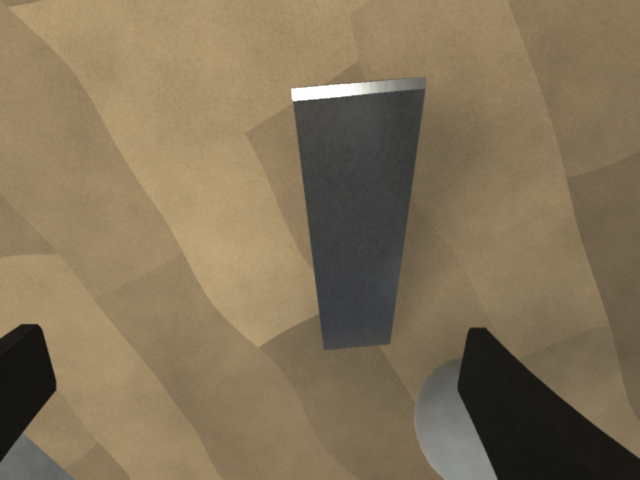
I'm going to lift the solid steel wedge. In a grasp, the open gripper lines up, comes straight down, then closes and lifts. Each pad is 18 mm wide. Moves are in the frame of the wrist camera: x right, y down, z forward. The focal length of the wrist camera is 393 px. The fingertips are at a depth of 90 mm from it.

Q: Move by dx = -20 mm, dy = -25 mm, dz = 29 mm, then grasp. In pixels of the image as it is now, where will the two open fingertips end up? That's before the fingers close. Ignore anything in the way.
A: (48, 242) and (361, 247)

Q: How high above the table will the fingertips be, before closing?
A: 13 mm

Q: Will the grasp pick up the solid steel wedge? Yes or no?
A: No
